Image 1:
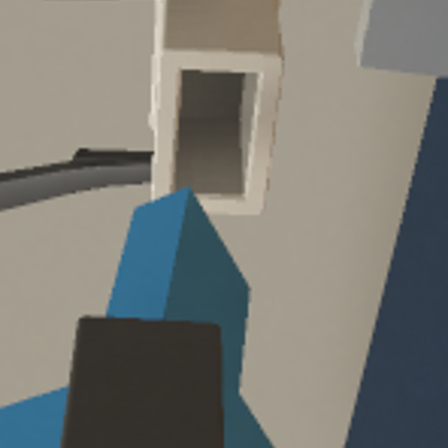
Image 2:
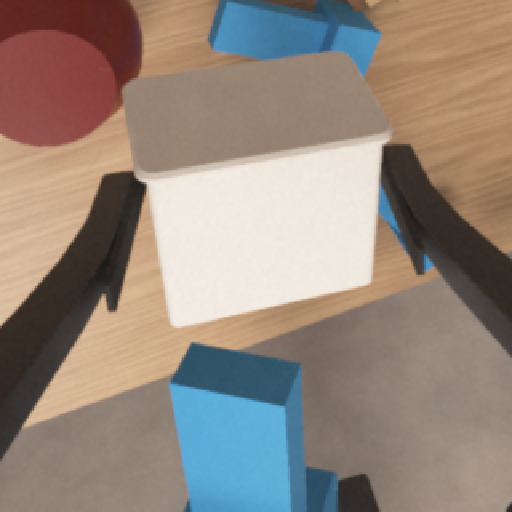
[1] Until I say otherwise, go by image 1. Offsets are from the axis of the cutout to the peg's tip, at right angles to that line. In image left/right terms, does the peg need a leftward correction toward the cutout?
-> No
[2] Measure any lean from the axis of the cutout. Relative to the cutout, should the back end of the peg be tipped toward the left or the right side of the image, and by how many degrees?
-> Toward the right side, 6 degrees
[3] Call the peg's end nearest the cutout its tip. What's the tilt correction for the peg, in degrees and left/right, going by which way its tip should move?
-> 6° left
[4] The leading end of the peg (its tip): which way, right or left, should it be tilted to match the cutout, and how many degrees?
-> Left, 6°
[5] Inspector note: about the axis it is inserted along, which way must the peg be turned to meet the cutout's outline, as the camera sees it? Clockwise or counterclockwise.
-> clockwise
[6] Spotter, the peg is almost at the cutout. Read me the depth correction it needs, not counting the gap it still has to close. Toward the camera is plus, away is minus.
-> +7.1 mm
